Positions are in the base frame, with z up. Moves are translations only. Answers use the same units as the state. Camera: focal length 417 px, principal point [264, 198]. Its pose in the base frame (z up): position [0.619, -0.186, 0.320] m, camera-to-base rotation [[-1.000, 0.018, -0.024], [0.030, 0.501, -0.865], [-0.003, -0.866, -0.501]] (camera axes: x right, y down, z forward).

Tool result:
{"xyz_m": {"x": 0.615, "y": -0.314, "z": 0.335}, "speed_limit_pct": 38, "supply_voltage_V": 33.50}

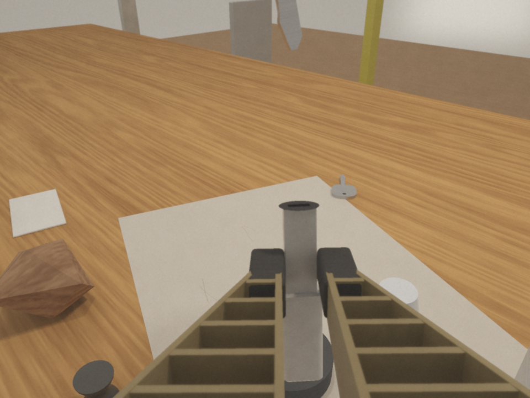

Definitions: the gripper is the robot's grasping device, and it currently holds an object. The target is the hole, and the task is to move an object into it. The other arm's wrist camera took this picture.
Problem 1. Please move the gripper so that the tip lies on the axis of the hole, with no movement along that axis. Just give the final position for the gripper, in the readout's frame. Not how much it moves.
{"x": 0.615, "y": -0.309, "z": 0.336}

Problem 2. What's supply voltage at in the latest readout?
33.50 V

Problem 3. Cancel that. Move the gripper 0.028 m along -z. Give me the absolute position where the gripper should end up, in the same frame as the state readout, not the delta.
{"x": 0.615, "y": -0.314, "z": 0.307}
